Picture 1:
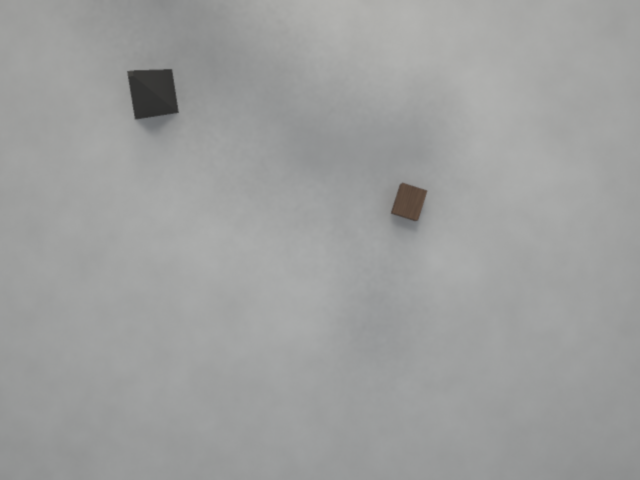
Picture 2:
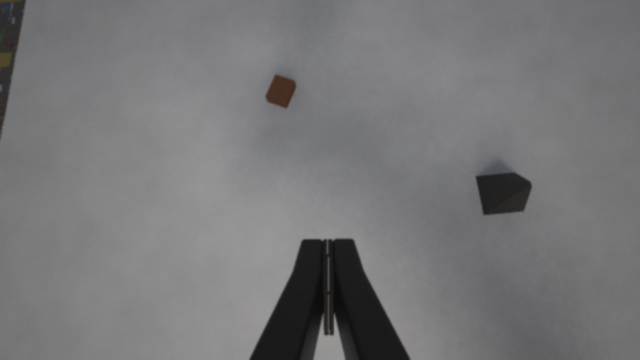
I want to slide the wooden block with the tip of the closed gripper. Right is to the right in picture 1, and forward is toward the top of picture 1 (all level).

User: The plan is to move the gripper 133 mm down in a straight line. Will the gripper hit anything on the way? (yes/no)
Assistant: no
